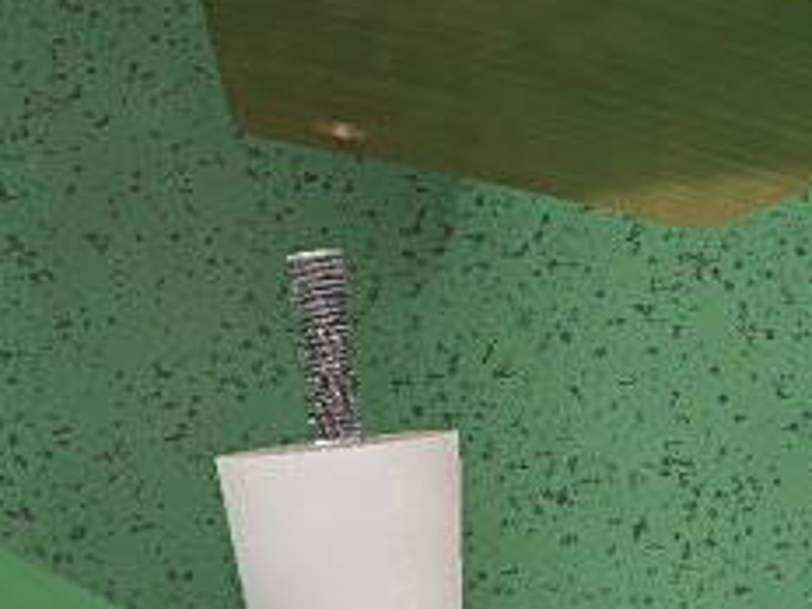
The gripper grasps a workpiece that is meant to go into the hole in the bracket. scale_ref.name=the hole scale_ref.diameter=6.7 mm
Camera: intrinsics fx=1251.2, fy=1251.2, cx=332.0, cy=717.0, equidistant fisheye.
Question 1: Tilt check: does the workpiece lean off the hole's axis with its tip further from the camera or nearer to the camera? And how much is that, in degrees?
0 degrees

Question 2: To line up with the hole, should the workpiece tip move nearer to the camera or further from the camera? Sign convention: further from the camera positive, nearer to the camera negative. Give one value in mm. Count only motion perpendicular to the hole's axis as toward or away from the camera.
+6.0

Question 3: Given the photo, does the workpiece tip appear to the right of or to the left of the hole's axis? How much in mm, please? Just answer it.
0.1 mm right

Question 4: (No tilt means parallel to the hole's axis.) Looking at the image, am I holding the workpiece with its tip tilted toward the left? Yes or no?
Yes

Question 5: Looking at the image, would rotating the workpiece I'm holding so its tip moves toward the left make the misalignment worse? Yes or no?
Yes

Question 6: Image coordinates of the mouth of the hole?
(337, 129)

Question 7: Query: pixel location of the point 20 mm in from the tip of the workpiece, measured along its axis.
(336, 444)

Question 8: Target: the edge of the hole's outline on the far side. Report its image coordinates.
(336, 136)

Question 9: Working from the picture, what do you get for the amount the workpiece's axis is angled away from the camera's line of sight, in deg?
84

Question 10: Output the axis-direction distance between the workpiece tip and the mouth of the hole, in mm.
14.9

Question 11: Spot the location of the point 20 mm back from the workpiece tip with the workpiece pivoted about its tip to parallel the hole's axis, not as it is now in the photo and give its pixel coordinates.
(279, 442)

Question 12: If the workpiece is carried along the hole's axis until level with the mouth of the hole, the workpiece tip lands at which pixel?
(341, 118)

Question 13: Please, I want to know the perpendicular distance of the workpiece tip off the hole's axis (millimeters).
6.0

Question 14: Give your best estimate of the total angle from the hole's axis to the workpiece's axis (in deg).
17
